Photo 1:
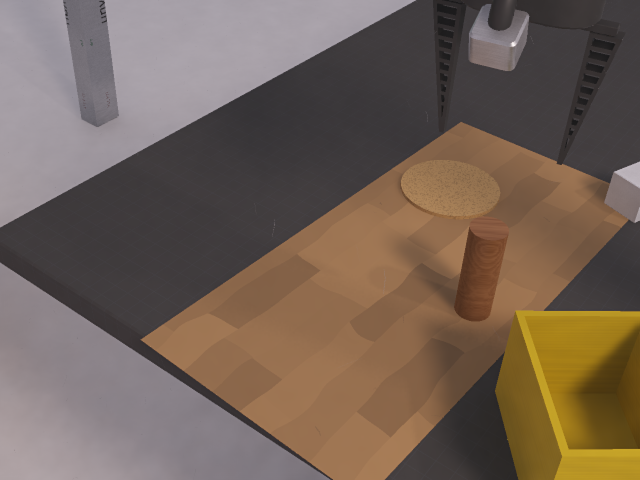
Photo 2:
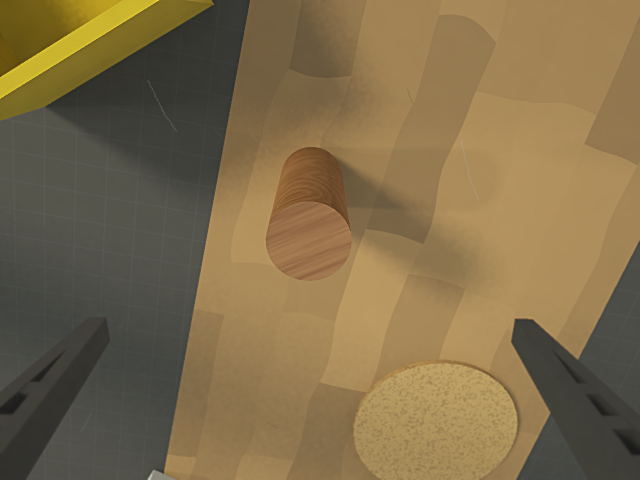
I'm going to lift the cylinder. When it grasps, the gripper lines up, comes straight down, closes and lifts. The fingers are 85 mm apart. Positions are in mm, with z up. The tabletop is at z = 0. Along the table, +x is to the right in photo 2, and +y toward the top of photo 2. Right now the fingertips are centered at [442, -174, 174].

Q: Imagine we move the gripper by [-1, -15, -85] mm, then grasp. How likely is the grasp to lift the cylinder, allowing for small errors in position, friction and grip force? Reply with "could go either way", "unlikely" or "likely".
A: could go either way
